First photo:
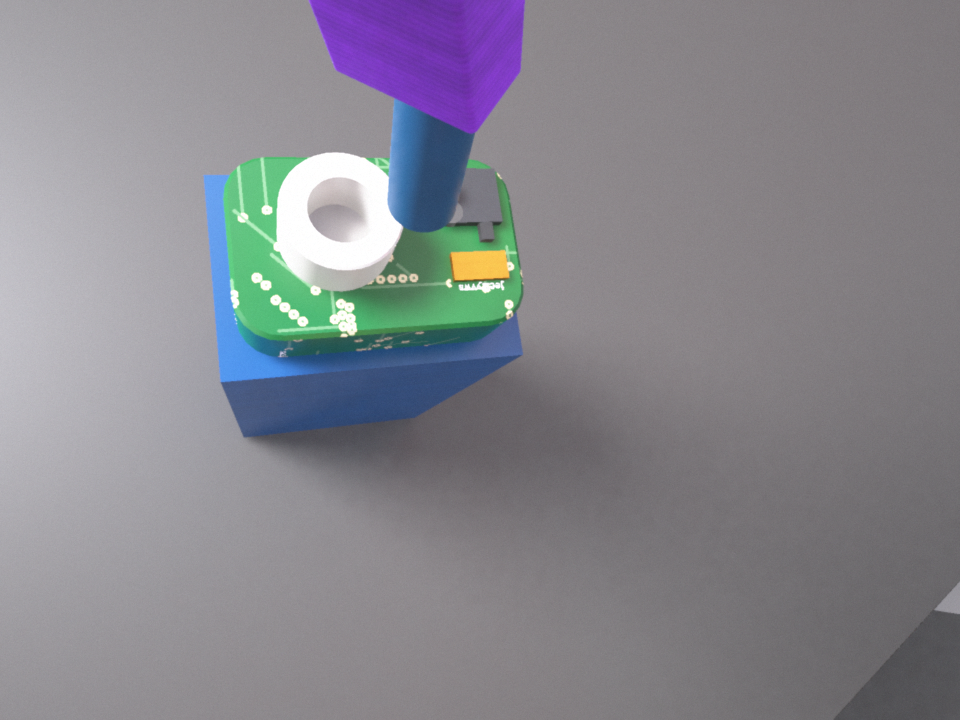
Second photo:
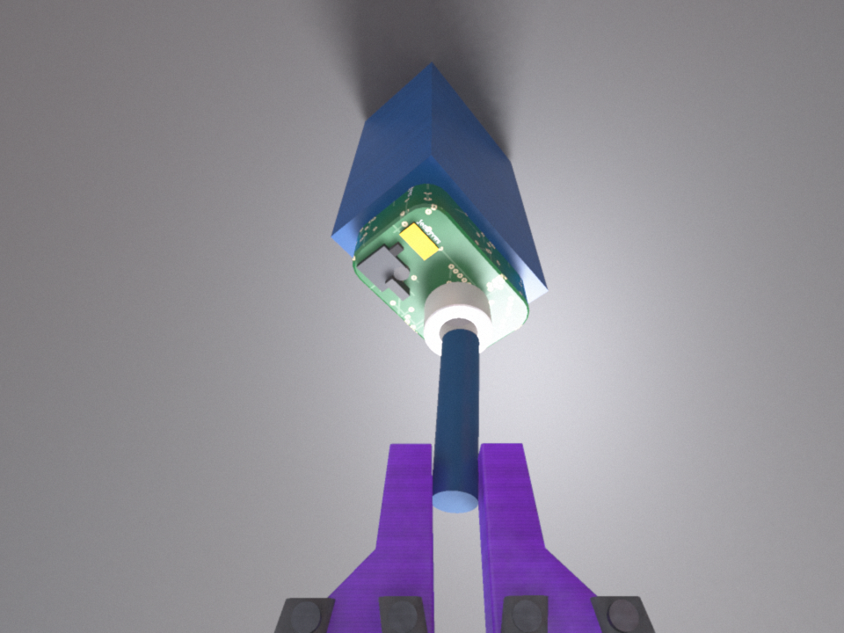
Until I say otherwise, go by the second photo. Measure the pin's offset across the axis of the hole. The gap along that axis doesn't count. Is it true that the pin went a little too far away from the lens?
No
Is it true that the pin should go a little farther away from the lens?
Yes
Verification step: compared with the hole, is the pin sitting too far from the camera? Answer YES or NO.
NO
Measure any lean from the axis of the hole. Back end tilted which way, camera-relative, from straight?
Away from the camera.
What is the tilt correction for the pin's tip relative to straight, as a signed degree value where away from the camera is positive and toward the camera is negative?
+10°
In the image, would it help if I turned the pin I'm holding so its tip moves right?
No
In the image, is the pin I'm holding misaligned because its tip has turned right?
Yes
